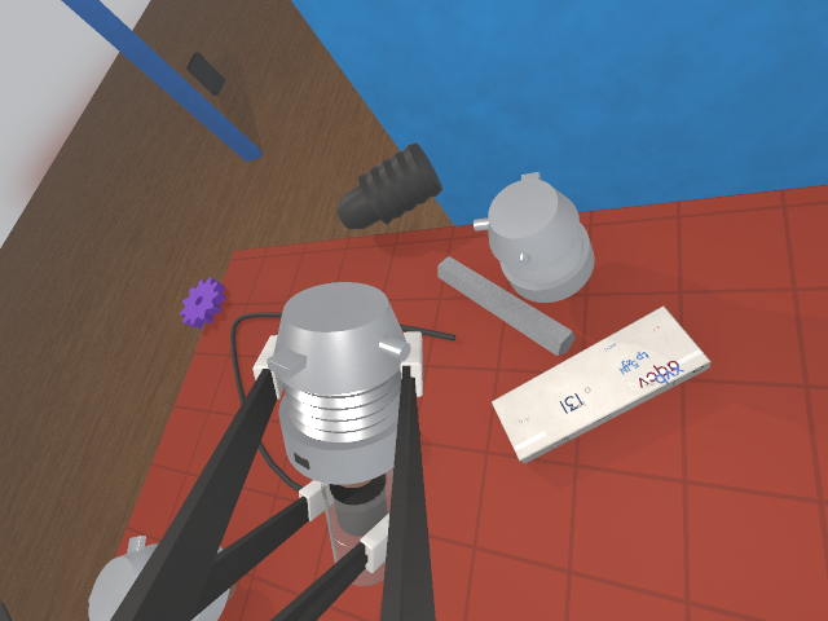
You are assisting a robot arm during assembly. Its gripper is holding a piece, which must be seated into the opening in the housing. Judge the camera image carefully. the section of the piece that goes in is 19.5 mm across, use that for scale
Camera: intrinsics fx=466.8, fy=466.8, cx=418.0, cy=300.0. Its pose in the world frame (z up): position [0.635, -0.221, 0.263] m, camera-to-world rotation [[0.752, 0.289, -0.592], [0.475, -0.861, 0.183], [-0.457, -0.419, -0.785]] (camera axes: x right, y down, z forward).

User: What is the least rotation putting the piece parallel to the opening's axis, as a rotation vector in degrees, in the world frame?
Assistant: [0, -1, 0]
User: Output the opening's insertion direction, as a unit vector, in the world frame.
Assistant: [0.00, -0.66, -0.75]
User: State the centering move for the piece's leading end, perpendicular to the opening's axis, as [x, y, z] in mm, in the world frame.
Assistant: [0.4, 0.4, -0.3]
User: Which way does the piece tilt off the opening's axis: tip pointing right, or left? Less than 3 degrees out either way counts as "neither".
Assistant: neither
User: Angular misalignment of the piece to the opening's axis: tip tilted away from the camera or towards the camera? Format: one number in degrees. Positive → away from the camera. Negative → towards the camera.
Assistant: 0
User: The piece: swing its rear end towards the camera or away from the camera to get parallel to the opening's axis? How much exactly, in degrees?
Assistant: 0 degrees
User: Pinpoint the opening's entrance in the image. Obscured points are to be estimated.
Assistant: [358, 480]
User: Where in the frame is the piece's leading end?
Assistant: [354, 469]
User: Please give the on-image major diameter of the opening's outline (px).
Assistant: 53
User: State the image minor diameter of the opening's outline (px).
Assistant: 41
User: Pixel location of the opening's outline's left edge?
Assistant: [331, 486]
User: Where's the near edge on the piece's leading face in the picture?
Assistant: [357, 487]
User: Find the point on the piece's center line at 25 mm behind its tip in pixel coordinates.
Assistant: [349, 424]
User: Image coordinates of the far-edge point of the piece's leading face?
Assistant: [352, 453]
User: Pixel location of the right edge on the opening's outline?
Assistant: [383, 475]
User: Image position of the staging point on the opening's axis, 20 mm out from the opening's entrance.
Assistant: [353, 445]
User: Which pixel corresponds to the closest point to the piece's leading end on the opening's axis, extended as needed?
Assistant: [356, 469]
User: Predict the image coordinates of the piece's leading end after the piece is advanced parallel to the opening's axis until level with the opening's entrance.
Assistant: [356, 481]
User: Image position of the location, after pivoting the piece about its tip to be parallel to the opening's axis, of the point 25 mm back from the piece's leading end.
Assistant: [348, 423]
